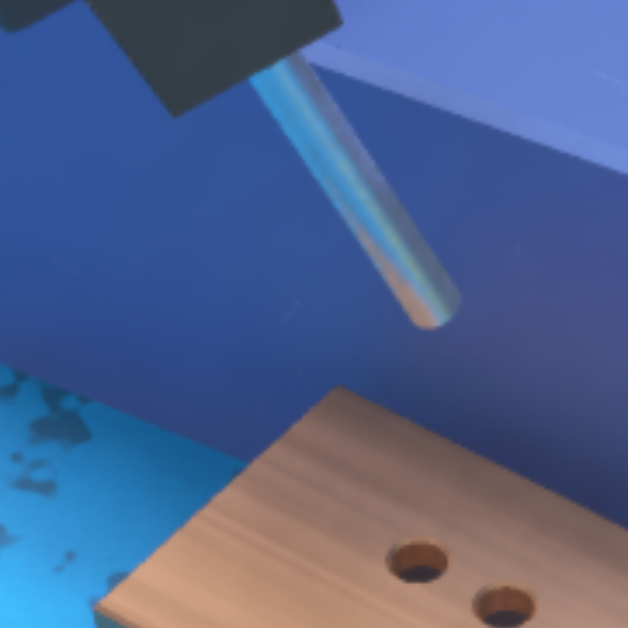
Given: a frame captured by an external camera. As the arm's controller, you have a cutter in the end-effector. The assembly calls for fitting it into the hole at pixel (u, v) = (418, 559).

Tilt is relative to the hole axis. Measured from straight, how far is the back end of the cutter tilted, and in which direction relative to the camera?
4°, toward the camera
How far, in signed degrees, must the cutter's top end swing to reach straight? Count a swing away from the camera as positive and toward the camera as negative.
+4°
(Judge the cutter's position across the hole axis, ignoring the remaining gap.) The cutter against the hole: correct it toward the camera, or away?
toward the camera
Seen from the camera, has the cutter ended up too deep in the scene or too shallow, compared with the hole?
Too deep
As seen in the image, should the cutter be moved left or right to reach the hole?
Left
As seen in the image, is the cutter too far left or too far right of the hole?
Too far right
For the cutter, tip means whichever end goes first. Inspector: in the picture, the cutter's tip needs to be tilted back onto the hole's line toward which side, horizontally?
Left
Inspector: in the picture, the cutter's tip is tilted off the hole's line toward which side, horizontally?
Right
